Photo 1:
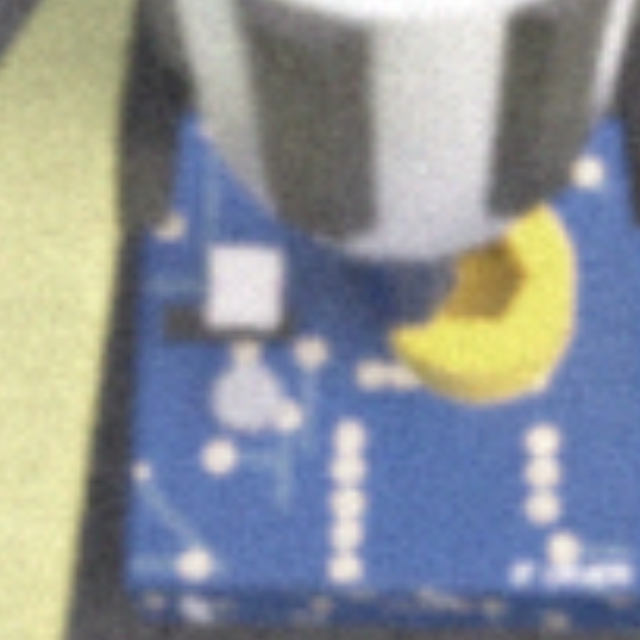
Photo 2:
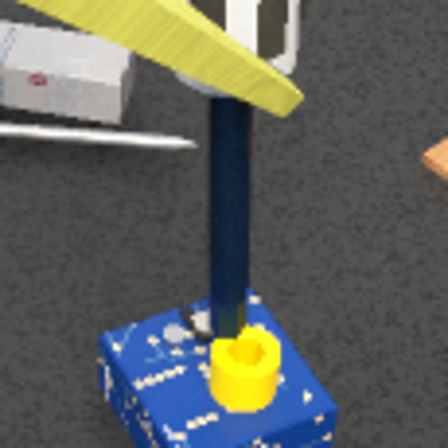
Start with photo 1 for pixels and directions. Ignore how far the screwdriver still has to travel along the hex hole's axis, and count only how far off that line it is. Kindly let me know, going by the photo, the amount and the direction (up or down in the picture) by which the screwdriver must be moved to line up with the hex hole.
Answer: Up, 1.4 mm
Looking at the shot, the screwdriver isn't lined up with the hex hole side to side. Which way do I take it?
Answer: Right
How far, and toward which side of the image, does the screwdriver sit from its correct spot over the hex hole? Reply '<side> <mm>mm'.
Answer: left 4.5mm
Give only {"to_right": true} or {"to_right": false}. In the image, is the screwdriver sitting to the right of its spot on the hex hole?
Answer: {"to_right": false}
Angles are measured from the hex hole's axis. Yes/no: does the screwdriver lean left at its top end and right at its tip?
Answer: no
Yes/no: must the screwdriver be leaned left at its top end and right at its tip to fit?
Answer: yes
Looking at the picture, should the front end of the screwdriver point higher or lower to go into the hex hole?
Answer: lower
